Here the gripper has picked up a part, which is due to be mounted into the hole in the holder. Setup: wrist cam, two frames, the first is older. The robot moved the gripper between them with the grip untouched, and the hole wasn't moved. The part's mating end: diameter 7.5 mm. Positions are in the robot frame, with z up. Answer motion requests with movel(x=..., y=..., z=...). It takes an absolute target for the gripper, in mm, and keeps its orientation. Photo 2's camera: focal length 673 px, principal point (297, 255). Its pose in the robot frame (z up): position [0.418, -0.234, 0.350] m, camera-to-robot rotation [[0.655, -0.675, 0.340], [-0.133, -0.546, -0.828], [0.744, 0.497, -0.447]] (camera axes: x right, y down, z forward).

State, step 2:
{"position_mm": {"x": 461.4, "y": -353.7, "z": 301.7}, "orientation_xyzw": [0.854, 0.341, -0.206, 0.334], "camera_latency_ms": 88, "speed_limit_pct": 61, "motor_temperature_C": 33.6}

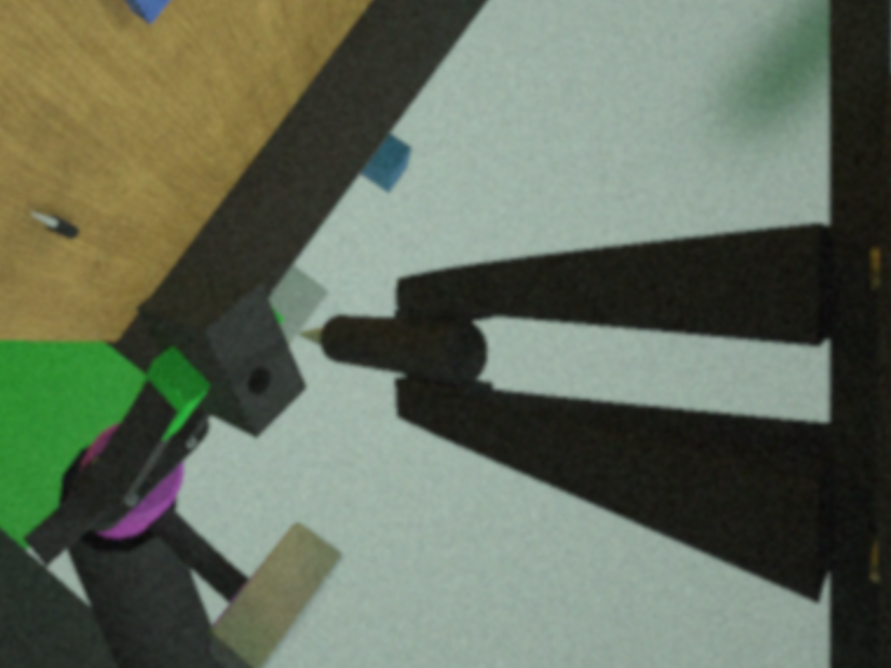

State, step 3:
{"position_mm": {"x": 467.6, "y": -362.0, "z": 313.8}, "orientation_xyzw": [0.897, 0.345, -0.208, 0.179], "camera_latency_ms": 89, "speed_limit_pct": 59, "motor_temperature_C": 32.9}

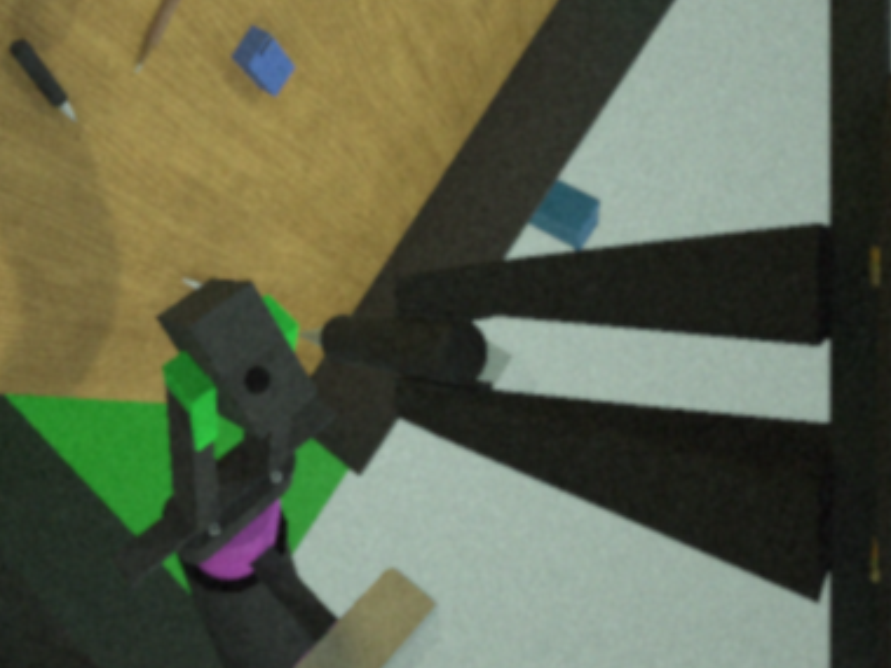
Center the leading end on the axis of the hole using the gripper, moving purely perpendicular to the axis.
movel(x=450.7, y=-362.5, z=314.2)

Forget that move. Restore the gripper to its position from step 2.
movel(x=461.4, y=-353.7, z=301.7)

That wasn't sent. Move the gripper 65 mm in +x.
movel(x=532.6, y=-362.0, z=313.8)
